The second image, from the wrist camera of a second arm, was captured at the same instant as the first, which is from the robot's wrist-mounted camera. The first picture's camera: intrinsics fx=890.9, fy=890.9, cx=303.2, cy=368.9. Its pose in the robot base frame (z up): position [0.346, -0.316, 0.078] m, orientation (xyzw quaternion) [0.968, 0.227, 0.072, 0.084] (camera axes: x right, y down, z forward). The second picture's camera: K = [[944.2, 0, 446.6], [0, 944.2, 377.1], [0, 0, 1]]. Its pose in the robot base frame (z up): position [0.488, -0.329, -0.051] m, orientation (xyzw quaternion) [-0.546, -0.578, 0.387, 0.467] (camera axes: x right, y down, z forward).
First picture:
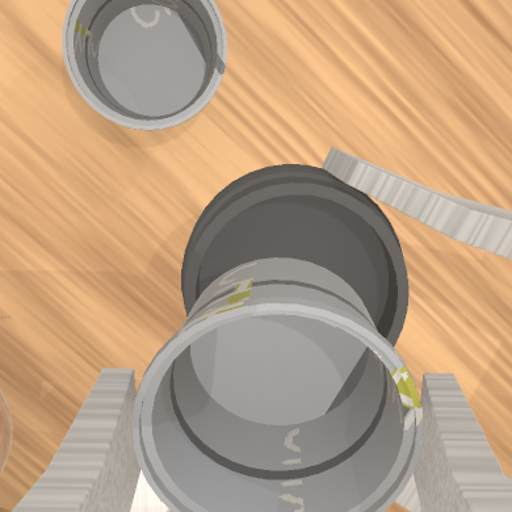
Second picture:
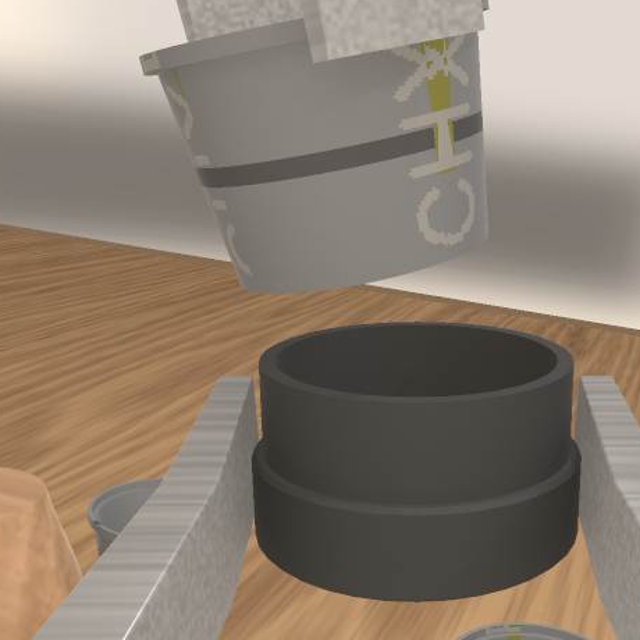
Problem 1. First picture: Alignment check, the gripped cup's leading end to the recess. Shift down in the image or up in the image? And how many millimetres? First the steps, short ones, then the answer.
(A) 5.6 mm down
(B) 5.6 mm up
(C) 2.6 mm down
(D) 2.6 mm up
Leading end at [279, 346], recess at [297, 297]
Gap along the axis ≈ 13.0 mm
Pushed straight in, it lands at [277, 327]
Its miss has a component of 30.0 px down in the image
Scale that way ≈ 5.36 px/mm
Offset = 30.0 / 5.36 = 5.6 mm
Answer: B
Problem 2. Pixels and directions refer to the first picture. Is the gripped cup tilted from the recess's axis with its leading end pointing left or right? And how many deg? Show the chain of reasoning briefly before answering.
Leading end at [279, 346]
20 mm back along its center line: [278, 407]
If it were straight, that would be at [283, 383]
The difference has a component of 5.3 px left
At about 6.76 px/mm, that's 5.3 / 6.76 = 0.8 mm
Its tail end leans asin(0.8 / 20) = 2° that way, so its leading end points right
Answer: Right, 2°
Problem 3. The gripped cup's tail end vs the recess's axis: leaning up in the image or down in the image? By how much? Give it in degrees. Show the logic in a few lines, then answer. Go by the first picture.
Leading end at [279, 346]
20 mm back along its center line: [278, 407]
If it were straight, that would be at [283, 383]
The difference has a component of 24.9 px down in the image
At about 6.4 px/mm, that's 24.9 / 6.4 = 3.9 mm
Its tail end leans asin(3.9 / 20) = 11° that way, so its leading end points up in the image
Answer: Down, 11°
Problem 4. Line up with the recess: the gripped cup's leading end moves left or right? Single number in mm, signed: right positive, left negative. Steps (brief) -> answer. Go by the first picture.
Leading end at [279, 346], recess at [297, 297]
Gap along the axis ≈ 13.0 mm
Pushed straight in, it lands at [277, 327]
Its miss has a component of 20.0 px left
Scale that way ≈ 5.5 px/mm
Offset = 20.0 / 5.5 = 3.6 mm
Answer: 3.6
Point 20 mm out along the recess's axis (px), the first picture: [303, 324]
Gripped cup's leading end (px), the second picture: [364, 255]
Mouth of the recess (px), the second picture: [417, 355]
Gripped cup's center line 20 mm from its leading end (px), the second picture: [329, 94]
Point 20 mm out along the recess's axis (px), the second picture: [416, 200]
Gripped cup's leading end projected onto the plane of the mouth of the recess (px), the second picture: [366, 354]
